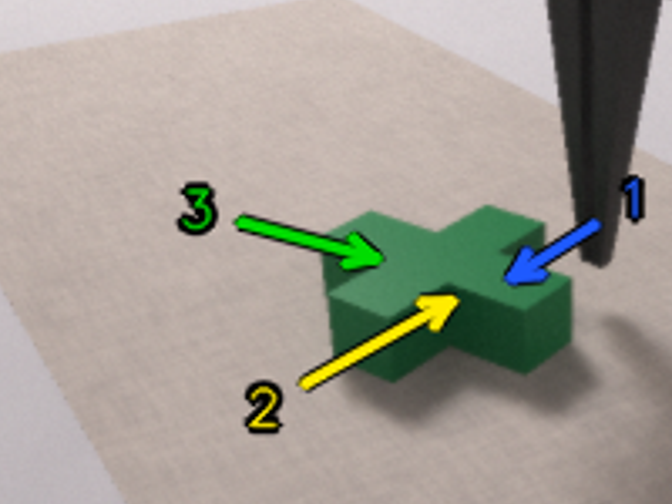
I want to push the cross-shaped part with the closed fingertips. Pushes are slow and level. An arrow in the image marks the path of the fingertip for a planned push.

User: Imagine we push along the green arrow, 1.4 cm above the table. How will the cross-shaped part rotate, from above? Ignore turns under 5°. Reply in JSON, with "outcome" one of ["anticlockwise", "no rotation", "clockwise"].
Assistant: {"outcome": "no rotation"}
